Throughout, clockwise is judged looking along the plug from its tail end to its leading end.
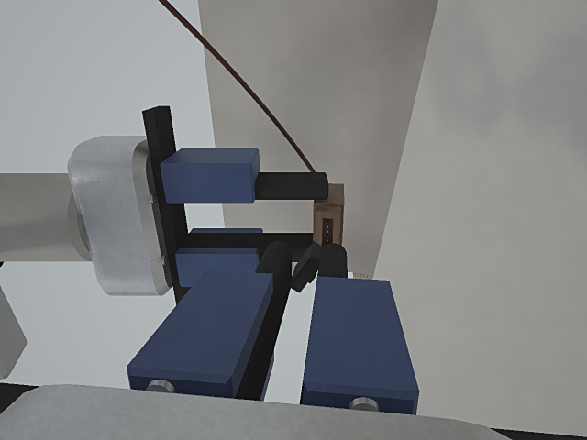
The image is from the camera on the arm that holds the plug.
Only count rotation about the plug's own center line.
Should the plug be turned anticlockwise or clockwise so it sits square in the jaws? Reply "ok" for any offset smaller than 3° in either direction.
anticlockwise
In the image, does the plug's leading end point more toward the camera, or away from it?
away
